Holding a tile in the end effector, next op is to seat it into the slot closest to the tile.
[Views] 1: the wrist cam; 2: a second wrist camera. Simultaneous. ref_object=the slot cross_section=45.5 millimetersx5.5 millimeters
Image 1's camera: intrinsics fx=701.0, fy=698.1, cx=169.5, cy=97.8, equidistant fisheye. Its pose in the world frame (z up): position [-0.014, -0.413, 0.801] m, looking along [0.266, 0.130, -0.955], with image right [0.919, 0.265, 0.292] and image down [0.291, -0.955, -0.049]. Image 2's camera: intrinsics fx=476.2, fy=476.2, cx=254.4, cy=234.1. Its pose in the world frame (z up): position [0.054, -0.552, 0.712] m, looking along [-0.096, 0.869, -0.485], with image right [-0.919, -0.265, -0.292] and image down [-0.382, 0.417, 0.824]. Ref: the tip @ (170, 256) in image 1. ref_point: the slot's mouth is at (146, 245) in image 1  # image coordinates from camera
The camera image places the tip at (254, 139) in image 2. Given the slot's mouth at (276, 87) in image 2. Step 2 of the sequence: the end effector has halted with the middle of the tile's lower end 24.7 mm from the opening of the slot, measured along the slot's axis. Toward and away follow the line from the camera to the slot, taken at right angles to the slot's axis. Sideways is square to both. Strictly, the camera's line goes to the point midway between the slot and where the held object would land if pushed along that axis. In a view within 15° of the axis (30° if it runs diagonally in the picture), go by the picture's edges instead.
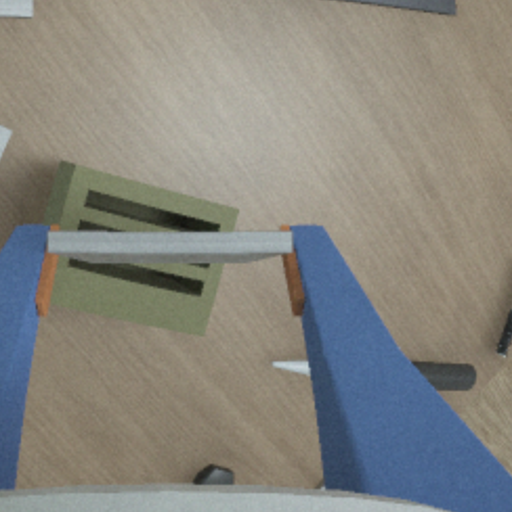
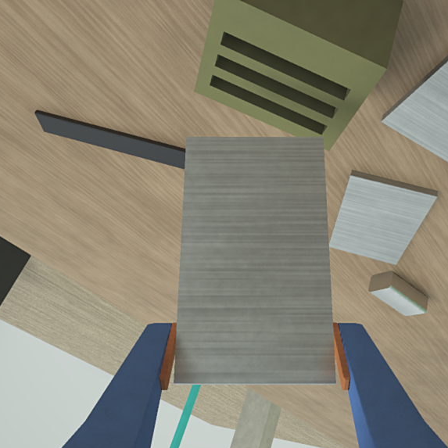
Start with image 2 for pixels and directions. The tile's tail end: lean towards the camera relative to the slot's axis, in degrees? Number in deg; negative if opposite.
-8
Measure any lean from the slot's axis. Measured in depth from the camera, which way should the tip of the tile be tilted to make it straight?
Away from the camera
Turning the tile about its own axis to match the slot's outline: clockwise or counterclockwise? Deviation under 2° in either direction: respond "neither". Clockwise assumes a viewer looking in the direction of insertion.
clockwise
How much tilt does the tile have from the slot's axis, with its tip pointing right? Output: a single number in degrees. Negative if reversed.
-19
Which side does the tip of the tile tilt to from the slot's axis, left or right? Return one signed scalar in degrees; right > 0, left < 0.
-19
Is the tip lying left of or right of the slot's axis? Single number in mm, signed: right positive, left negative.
-0.2
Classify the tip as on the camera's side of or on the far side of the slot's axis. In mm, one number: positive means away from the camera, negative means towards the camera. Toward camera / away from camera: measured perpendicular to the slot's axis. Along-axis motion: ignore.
0.6
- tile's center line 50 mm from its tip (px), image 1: (170, 249)
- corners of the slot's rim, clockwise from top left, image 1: (80, 219), (212, 253), (208, 269), (75, 236)
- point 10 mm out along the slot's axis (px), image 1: (154, 250)
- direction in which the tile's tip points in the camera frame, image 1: [0.00, 0.26, 0.97]
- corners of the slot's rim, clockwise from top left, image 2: (217, 54), (338, 108), (332, 118), (214, 65)
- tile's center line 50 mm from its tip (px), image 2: (254, 291)
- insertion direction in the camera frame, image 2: [0.29, -0.82, 0.48]
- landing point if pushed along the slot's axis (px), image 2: (275, 88)
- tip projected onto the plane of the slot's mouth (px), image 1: (147, 243)
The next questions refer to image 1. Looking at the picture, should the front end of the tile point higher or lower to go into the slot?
higher
